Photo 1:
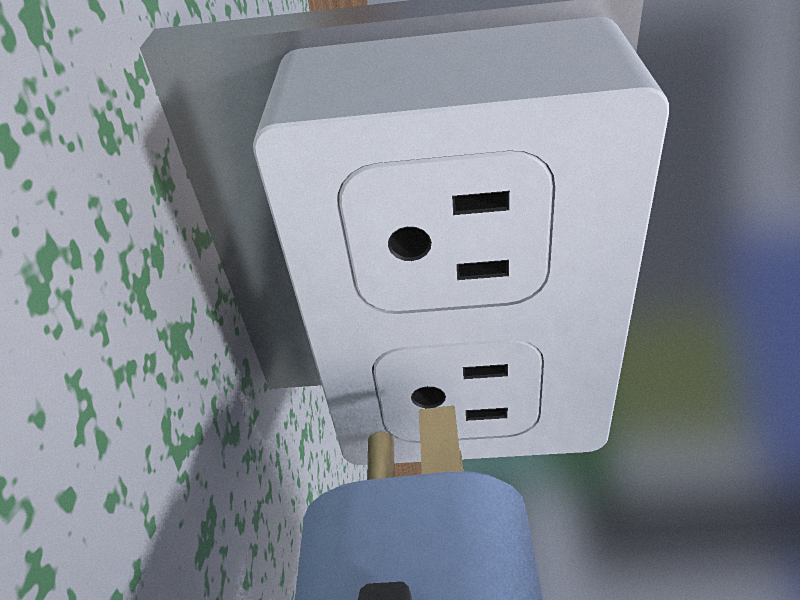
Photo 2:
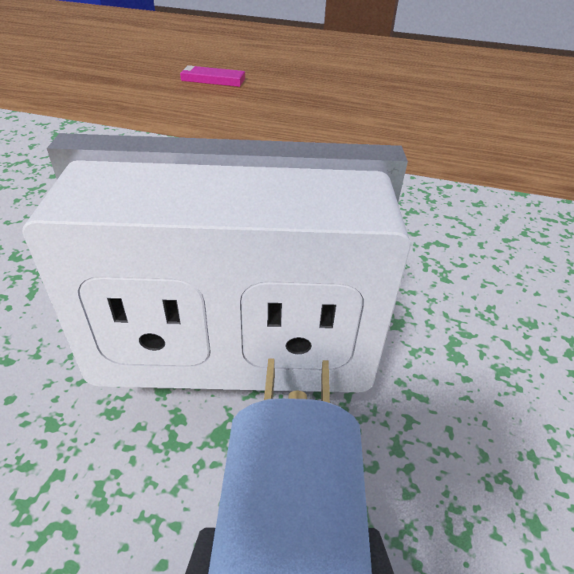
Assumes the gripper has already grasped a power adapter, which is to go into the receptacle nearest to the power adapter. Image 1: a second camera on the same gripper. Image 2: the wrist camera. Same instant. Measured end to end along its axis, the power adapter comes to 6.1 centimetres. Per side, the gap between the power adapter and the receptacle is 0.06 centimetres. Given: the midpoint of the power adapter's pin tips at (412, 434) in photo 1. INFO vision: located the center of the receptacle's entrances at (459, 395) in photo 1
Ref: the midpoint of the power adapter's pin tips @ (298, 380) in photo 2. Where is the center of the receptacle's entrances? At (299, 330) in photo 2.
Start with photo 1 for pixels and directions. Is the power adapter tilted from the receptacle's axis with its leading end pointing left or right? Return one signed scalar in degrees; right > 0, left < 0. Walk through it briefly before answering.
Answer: Leading end at (412, 434)
20 mm back along its center line: (416, 535)
If it were straight, that would be at (414, 538)
The difference has a component of 2.7 px right
At about 6.3 px/mm, that's 2.7 / 6.3 = 0.4 mm
Its rear end leans asin(0.4 / 20) = 1° that way, so its leading end points left
So: -1

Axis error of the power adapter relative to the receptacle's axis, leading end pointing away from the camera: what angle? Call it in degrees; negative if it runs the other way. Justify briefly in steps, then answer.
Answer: Leading end at (412, 434)
20 mm back along its center line: (416, 535)
If it were straight, that would be at (414, 538)
The difference has a component of 3.0 px towards the camera
At about 3.09 px/mm, that's 3.0 / 3.09 = 1.0 mm
Its rear end leans asin(1.0 / 20) = 3° that way, so its leading end points away from the camera
So: 3

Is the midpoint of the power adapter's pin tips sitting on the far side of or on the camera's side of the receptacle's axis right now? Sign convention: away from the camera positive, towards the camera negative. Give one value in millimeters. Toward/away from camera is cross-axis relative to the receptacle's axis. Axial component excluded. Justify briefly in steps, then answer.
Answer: Photo 1: leading end at (412, 434), receptacle at (459, 395)
Photo 2: leading end at (298, 380), receptacle at (299, 330)
Let g be the gap along the axis, d the offset away from photo 1's camera, and s the offset to the right in photo 1
s ≈ -9.0 mm
In photo 1 it looks 6.4 mm out along the axis: 0.78 g + 0.63 d + 0.03 s = 6.4
In photo 2 it looks -0.8 mm across the axis (right is positive): 0.99 d + 0.11 s = -0.8
Solving: g = 8.4 mm, d = 0.2 mm
So: 0.2

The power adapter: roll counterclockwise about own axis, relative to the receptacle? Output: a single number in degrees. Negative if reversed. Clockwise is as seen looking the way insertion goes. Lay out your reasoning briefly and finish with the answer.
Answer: Across its leading end, its midline runs from (368, 439) to (457, 429)
Matched to the receptacle, that would run from (368, 438) to (457, 431)
So it's rolled about 2° counterclockwise
So: 2
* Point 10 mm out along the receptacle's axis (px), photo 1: (462, 439)
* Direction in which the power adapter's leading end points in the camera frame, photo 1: [-0.02, -0.64, 0.77]
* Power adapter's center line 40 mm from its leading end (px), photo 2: (291, 556)
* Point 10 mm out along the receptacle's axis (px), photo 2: (300, 362)
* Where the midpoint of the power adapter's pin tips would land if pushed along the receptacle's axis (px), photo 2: (297, 353)
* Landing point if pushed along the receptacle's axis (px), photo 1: (412, 398)
